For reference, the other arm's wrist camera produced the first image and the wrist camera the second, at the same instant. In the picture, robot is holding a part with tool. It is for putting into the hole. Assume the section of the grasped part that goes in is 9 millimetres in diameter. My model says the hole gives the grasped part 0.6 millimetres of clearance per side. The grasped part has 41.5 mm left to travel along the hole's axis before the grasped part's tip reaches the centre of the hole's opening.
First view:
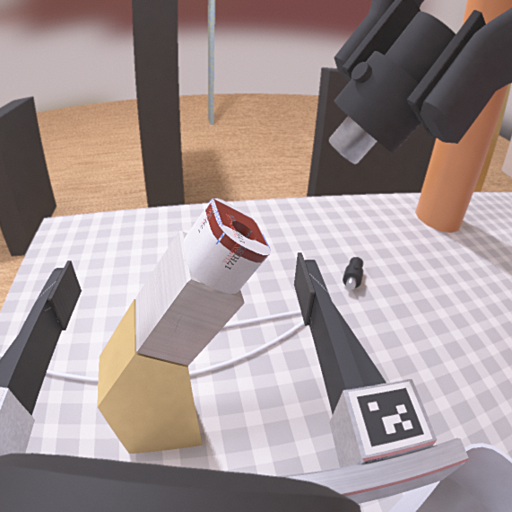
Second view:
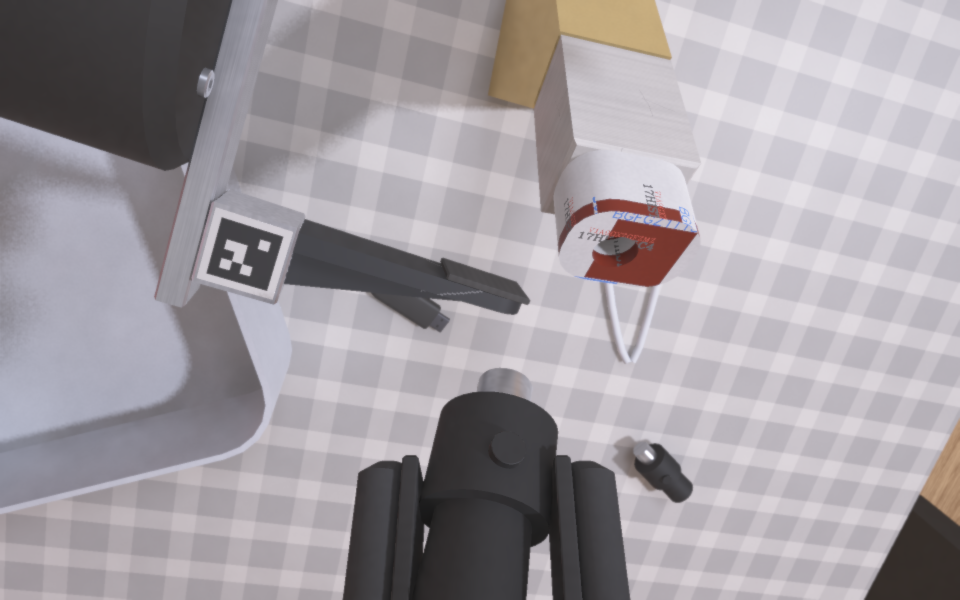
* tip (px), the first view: [342, 151]
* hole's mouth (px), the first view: [244, 230]
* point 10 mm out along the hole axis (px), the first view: [261, 208]
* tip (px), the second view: [505, 383]
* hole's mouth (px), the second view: [615, 252]
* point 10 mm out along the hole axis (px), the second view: [620, 288]
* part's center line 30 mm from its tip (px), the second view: [475, 566]
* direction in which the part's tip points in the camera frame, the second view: [0.16, -0.72, 0.68]
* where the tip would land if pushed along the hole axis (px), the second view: [502, 203]
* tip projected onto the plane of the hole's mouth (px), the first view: [243, 274]
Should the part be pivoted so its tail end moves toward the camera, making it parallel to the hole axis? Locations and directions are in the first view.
no
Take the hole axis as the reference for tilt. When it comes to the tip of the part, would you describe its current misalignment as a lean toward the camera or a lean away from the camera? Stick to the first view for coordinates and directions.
Away
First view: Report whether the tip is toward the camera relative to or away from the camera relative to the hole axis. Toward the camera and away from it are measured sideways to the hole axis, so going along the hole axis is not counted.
toward
